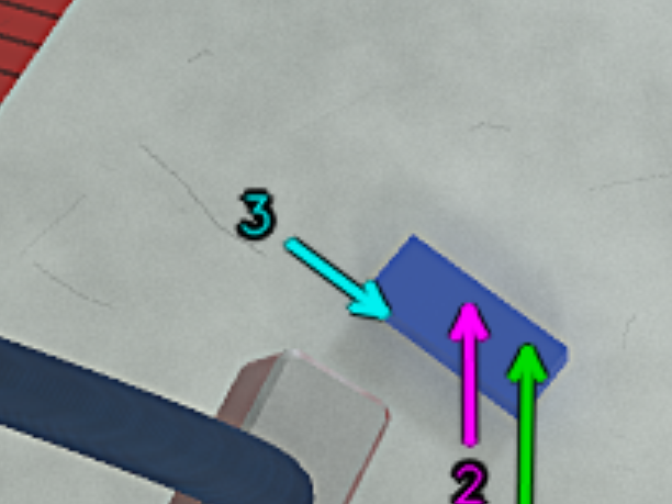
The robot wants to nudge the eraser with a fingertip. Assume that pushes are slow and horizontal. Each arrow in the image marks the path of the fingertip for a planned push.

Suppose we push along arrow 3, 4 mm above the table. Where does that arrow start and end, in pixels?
From [291, 243] to [383, 312]

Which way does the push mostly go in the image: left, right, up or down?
right

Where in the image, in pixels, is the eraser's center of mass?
[465, 327]

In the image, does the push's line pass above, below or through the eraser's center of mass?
Below it

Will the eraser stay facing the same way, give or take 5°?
No.
